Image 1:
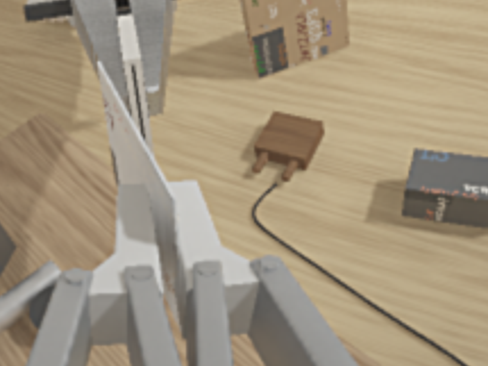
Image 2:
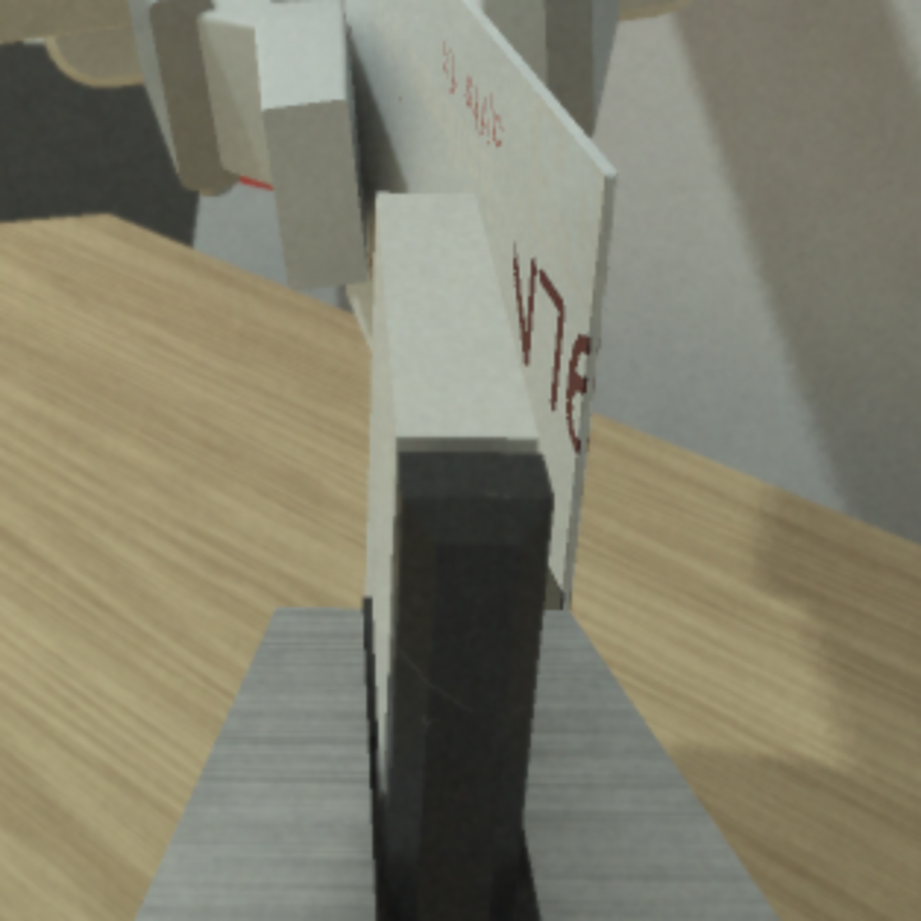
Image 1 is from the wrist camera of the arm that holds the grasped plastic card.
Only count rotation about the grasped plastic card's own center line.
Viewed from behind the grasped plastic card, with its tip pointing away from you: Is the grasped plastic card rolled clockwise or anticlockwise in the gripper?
Anticlockwise
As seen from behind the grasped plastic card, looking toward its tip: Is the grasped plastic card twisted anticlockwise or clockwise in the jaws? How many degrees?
6.3° anticlockwise
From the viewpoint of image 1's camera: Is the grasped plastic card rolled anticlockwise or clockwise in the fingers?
Anticlockwise
